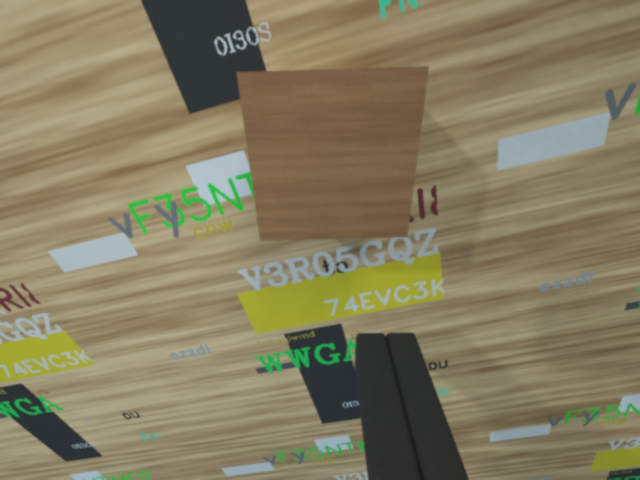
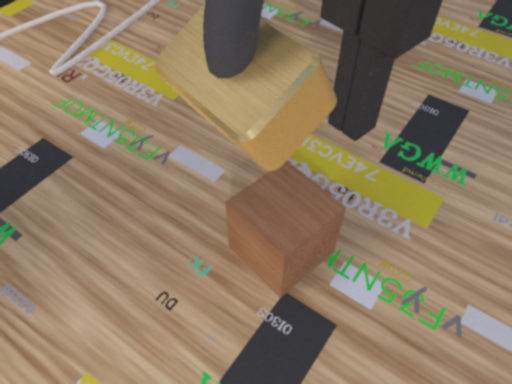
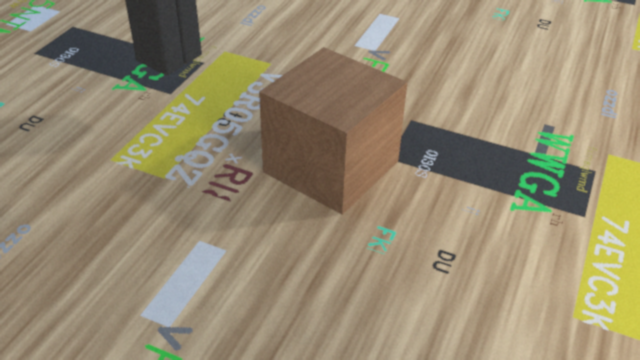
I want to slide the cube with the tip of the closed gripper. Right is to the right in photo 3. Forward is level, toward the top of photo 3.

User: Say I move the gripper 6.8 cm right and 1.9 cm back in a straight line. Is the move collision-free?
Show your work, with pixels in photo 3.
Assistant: Path of the gripper's tip: (169, 58) to (343, 88)
Height above the table: 3.3 cm to 3.3 cm
After 4.3 cm, a finger hits the cube at (292, 80).
Answer: No.
